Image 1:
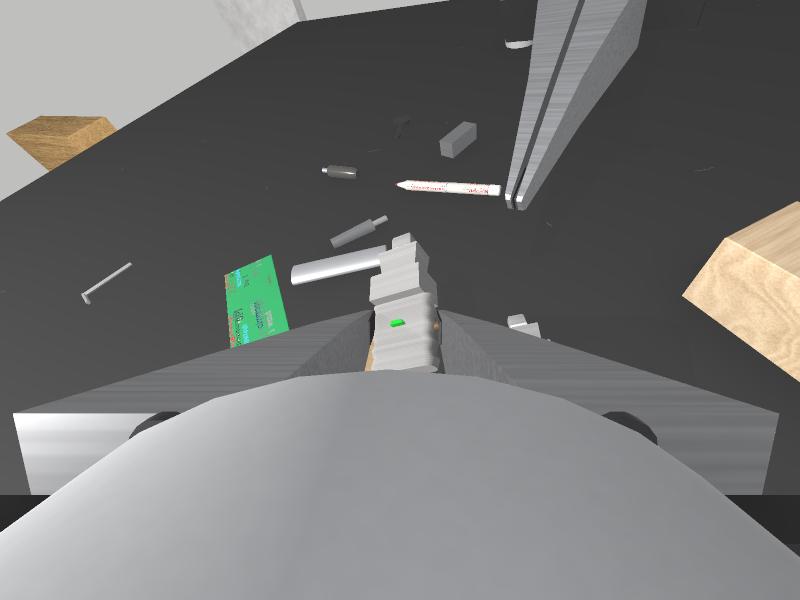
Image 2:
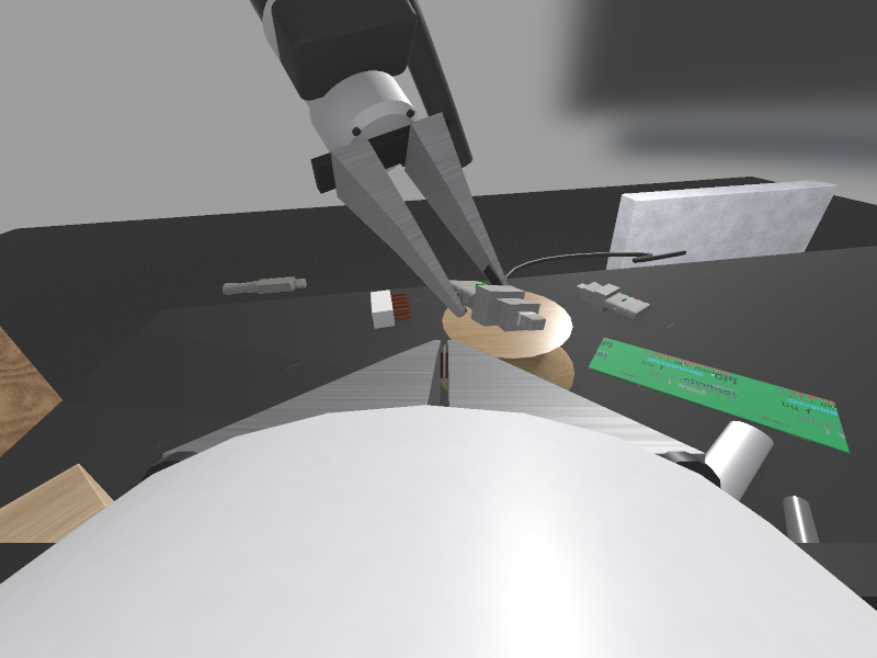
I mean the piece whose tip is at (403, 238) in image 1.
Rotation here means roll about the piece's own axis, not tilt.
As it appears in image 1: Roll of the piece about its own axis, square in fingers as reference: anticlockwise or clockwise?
anticlockwise

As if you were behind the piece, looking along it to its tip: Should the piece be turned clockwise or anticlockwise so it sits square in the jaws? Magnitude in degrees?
clockwise, 28 degrees

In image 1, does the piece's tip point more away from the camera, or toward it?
away

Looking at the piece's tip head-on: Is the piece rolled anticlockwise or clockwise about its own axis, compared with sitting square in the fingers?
clockwise

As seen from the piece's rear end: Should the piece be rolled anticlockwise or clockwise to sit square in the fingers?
clockwise
